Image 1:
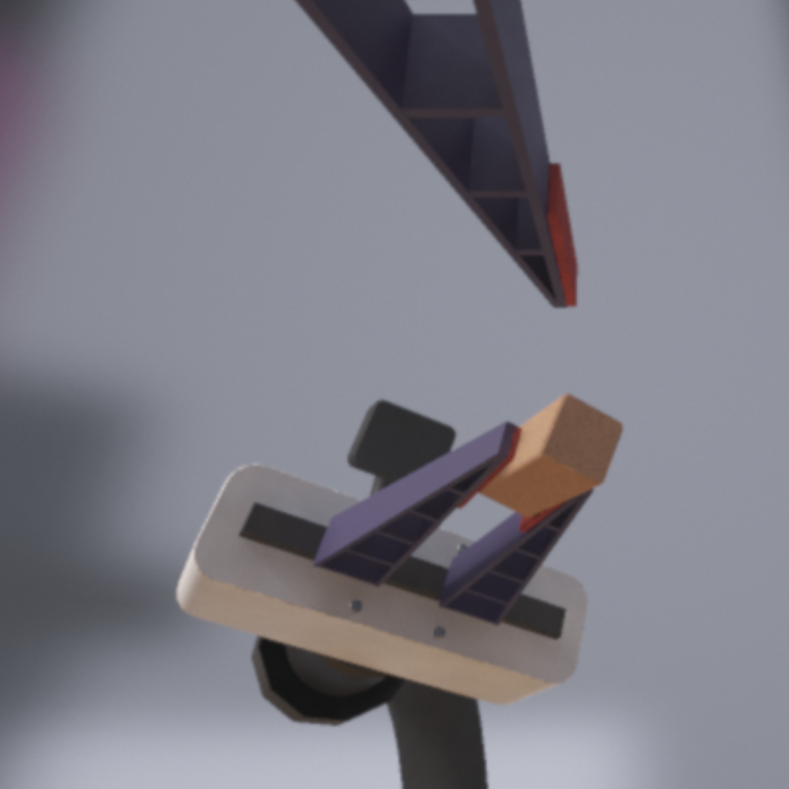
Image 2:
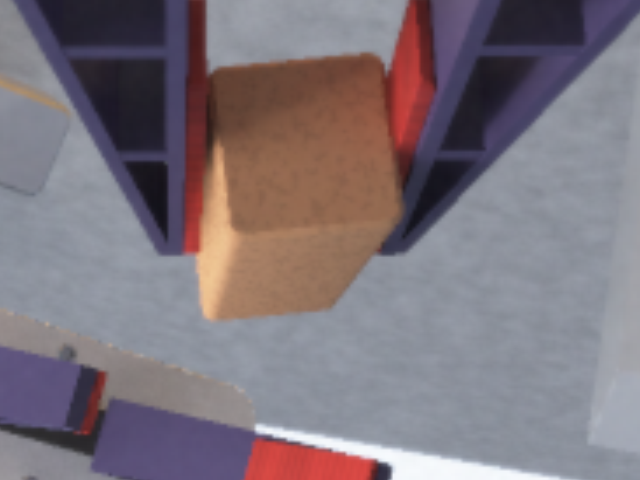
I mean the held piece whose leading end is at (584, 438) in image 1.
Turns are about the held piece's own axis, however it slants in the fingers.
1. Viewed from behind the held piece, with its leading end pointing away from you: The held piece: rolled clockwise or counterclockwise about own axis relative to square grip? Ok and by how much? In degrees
Counterclockwise, 6°
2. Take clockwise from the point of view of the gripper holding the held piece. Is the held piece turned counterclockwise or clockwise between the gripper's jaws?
Counterclockwise
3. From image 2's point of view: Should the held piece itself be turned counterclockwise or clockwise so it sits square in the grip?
Clockwise
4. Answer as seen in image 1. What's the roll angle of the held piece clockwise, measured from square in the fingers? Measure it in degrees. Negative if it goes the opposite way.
+6
